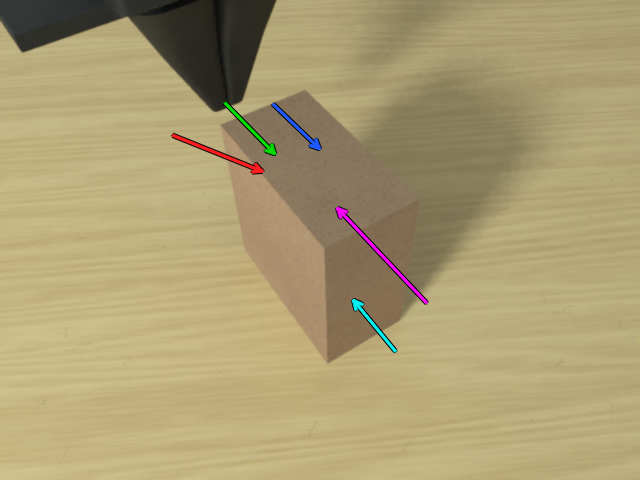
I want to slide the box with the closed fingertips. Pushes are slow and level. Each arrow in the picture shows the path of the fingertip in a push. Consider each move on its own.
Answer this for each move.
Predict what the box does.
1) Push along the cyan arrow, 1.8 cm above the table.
It slides along with almost no turn.
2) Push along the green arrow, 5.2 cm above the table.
It slides along with almost no turn.
